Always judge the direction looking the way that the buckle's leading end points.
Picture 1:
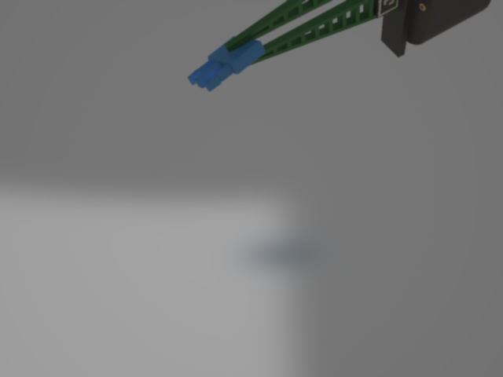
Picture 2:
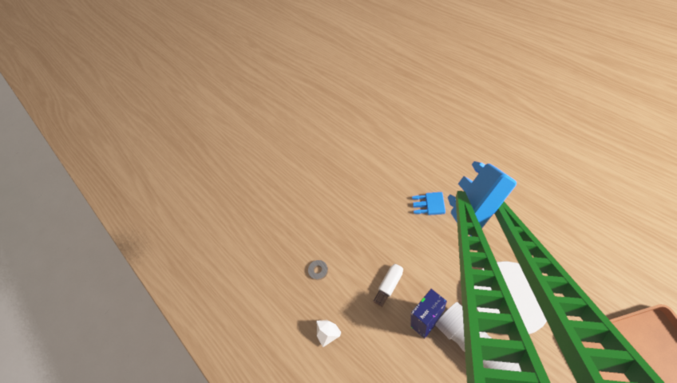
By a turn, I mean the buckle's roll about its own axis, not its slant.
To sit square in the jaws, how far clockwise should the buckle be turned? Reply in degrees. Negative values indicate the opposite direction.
-26

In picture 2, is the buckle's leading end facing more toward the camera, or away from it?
away
